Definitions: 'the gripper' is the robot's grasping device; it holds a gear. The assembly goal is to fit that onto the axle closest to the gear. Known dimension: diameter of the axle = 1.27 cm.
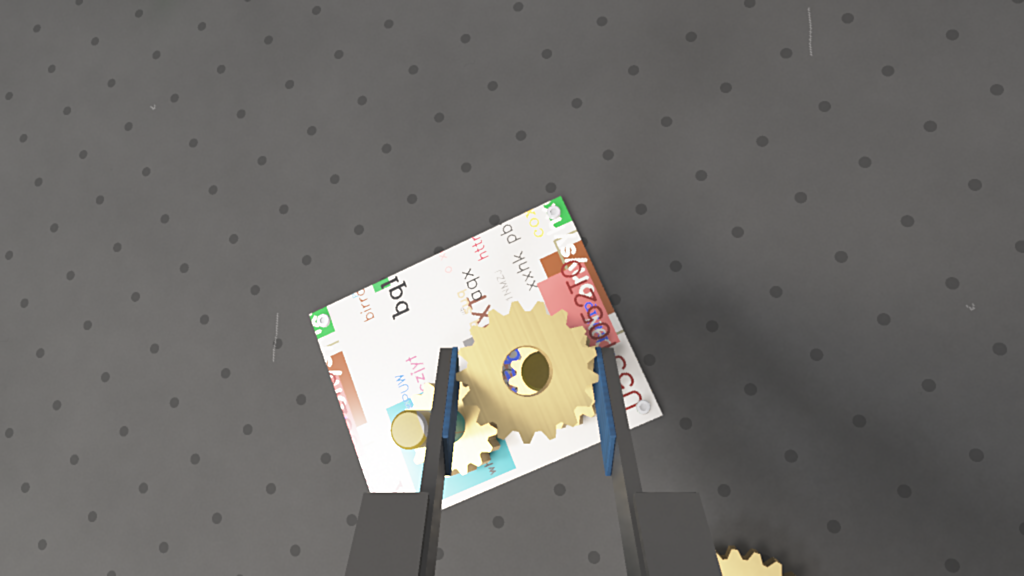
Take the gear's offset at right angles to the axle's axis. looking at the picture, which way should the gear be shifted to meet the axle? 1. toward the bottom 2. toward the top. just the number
2
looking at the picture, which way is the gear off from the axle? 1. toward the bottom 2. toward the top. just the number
1
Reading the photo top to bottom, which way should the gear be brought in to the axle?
Toward the top
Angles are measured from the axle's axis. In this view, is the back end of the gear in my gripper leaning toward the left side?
No
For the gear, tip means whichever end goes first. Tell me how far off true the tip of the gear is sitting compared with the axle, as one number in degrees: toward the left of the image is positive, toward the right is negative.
11.1°
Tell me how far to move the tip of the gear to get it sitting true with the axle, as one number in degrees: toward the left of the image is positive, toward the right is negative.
-11.1°
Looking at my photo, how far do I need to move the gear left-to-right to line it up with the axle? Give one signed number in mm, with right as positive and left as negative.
+1.7 mm
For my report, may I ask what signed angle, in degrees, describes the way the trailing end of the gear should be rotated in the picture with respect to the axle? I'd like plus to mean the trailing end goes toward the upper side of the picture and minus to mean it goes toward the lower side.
+3.3°
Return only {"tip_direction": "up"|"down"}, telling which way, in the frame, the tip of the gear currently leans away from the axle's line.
{"tip_direction": "up"}
